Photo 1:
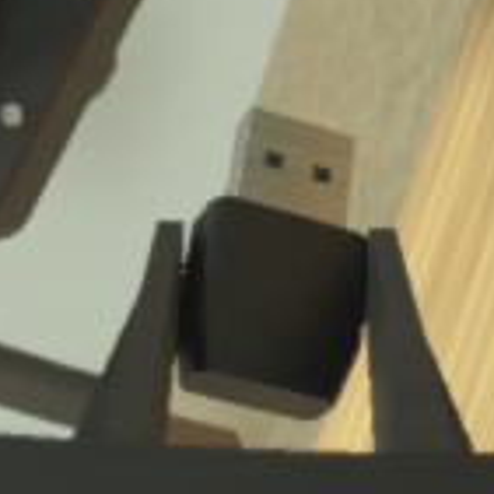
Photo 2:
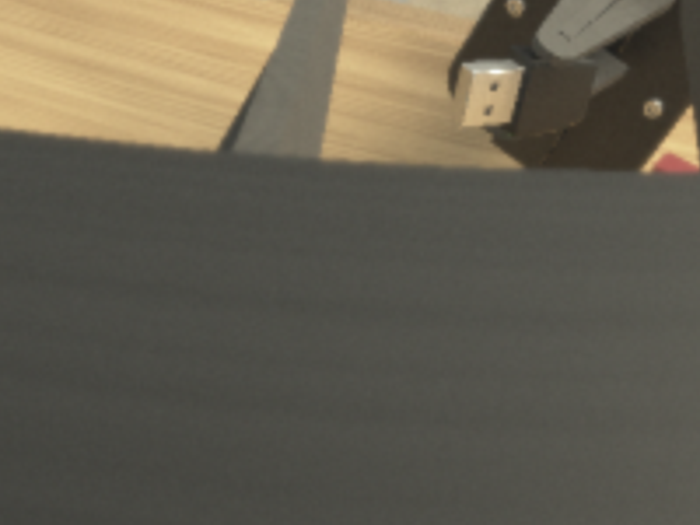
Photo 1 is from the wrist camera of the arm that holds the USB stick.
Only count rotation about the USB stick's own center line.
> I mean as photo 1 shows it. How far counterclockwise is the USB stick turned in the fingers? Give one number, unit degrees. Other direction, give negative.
-18.4

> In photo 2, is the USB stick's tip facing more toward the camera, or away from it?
toward

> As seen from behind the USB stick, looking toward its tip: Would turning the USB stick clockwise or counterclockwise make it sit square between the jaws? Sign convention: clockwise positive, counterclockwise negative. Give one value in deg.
-18.4
